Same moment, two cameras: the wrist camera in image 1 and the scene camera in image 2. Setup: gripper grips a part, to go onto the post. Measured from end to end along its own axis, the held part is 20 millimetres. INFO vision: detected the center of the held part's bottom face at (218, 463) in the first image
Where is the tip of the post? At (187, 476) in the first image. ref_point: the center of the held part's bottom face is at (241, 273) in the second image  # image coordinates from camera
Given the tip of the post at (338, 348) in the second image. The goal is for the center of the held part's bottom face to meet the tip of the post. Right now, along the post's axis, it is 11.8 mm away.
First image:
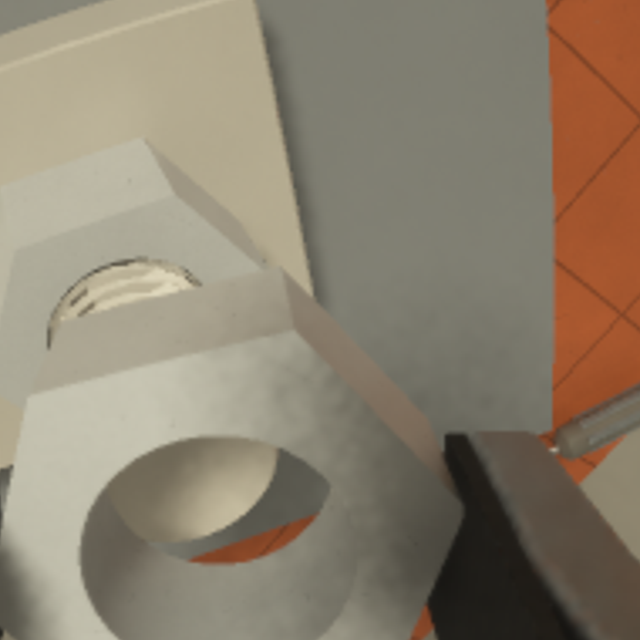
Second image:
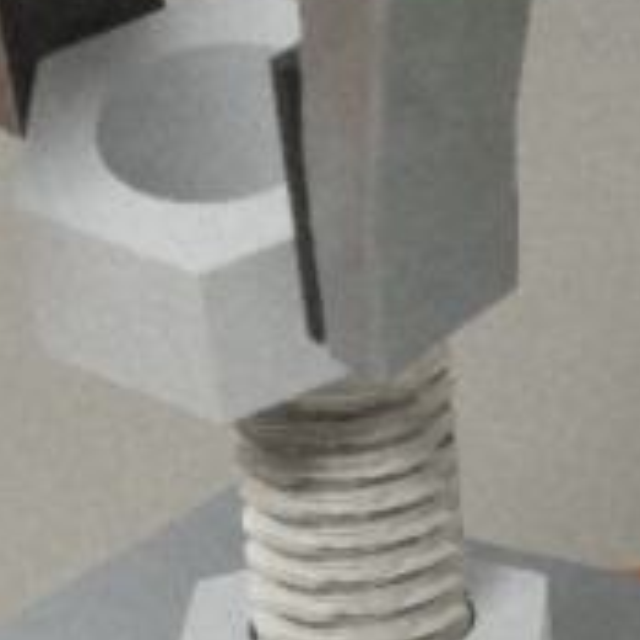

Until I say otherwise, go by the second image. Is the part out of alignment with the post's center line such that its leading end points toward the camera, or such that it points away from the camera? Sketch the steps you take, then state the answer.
If it were straight, the part would be seen about 70° from end-on
It's seen about 48° from end-on
Its back end leans 70 - 48 = 22° toward the camera, so its leading end points away from the camera
Final answer: Away

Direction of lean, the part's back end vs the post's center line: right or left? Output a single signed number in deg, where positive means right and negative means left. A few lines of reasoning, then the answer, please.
Leading end at (241, 273)
20 mm back along its center line: (217, 124)
If it were straight, that would be at (224, 86)
The difference has a component of 8.5 px left
At about 10.08 px/mm, that's 8.5 / 10.08 = 0.8 mm
Its back end leans asin(0.8 / 20) = 2° that way, so its leading end points right
Final answer: -2

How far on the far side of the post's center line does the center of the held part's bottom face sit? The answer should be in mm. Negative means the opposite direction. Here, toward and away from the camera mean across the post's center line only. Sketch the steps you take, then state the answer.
The second image: leading end at (241, 273), post at (338, 348)
The first image: leading end at (218, 463), post at (187, 476)
Let g be the gap along the axis, d the offset away from the second image's camera, and s the offset to the right in the second image
s ≈ -9.4 mm
In the second image it looks 8.3 mm out along the axis: 0.93 g + 0.36 d = 8.3
In the first image it looks 3.5 mm across the axis (right is positive): 0.58 d - 0.82 s = 3.5
Solving: g = 11.7 mm, d = -7.3 mm
Final answer: -7.3

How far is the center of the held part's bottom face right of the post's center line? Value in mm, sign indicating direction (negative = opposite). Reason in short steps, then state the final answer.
Leading end at (241, 273), post at (338, 348)
Gap along the axis ≈ 11.8 mm
Pushed straight on, it lands at (250, 381)
Its miss has a component of 90.5 px left
Scale that way ≈ 9.66 px/mm
Offset = 90.5 / 9.66 = 9.4 mm
Final answer: -9.4
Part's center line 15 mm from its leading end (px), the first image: (218, 533)
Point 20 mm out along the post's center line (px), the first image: (234, 597)
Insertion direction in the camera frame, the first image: [-0.27, -0.70, 0.66]
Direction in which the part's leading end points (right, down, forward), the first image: [0.00, -0.51, 0.86]
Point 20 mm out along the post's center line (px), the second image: (323, 167)
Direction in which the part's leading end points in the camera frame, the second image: [0.19, 0.73, 0.66]
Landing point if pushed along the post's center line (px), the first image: (190, 397)

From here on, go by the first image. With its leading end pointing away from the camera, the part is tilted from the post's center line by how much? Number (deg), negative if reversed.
20

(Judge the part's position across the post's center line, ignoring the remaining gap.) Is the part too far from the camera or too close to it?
Too close to the camera, by 11.2 mm.

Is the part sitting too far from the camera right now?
No
